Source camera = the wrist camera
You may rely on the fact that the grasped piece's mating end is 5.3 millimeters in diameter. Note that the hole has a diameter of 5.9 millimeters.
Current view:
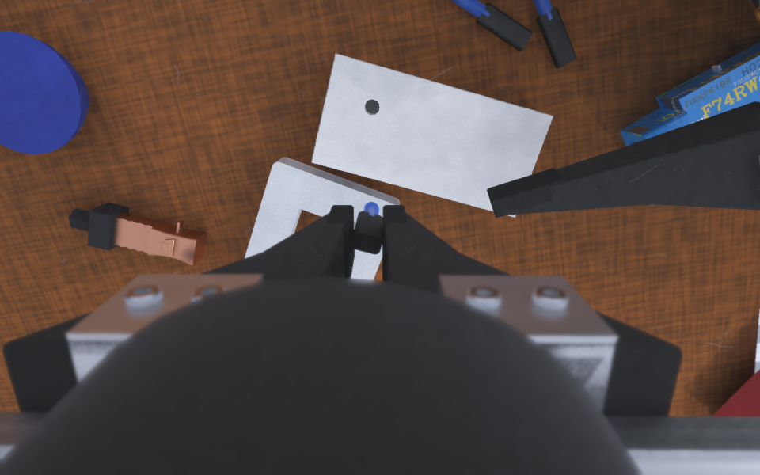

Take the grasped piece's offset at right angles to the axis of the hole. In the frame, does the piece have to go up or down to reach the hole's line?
It has to go up in the frame.
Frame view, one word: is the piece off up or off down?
down
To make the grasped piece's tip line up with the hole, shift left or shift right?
Left
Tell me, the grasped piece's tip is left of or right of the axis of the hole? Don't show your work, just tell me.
Right
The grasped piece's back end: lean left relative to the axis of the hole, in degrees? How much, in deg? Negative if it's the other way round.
0
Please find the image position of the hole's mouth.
(371, 107)
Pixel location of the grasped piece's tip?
(371, 209)
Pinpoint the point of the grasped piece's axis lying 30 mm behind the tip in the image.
(367, 236)
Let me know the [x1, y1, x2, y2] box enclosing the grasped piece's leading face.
[363, 201, 379, 216]
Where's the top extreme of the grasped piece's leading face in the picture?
(371, 201)
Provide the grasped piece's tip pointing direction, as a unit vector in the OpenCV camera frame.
[0.02, -0.32, 0.95]
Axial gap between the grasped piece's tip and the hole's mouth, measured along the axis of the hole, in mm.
Hard to tell when looking along the axis: roughly 16 to 35 mm. A side view would help.
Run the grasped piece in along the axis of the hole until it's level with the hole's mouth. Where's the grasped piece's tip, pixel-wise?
(374, 188)
